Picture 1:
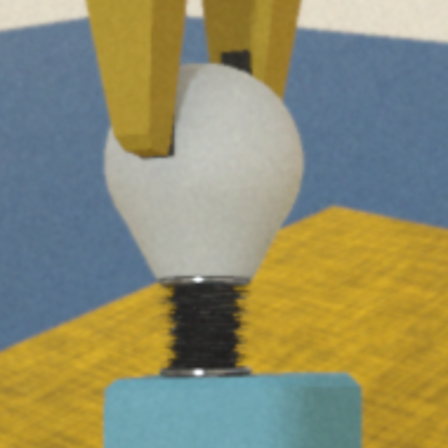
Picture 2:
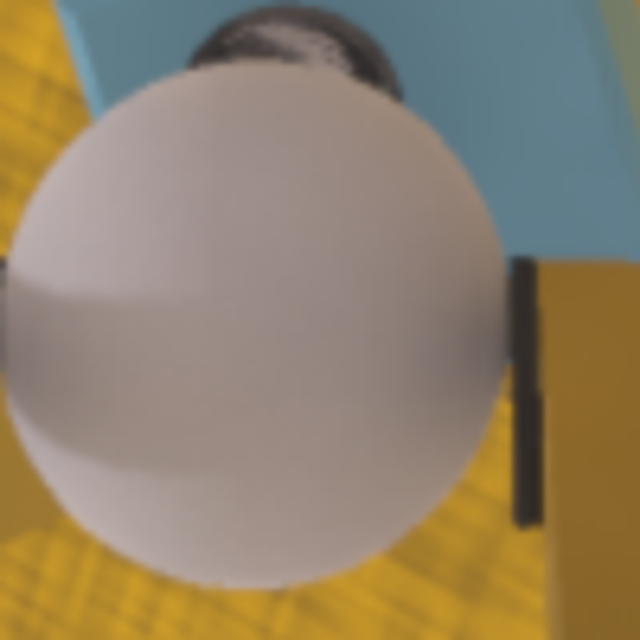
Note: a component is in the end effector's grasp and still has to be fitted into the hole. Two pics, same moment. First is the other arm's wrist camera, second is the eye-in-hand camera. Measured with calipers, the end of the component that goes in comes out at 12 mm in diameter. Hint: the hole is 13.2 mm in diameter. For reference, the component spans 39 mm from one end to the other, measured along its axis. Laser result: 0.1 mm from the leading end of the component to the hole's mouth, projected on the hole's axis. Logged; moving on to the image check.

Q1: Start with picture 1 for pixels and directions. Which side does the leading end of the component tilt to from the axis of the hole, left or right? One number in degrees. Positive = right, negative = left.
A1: 0

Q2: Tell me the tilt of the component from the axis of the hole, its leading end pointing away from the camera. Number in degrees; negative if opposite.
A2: 0
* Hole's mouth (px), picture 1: (205, 376)
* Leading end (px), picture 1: (205, 375)
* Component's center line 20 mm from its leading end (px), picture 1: (205, 215)
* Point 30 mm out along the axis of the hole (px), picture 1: (204, 138)
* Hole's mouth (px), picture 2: (289, 112)
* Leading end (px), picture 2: (289, 113)
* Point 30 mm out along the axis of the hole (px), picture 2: (251, 348)
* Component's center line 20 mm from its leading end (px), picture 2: (265, 261)
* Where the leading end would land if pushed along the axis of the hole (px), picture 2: (289, 112)
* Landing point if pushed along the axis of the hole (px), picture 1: (205, 376)

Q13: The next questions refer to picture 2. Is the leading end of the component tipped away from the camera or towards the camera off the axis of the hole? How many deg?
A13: 0°
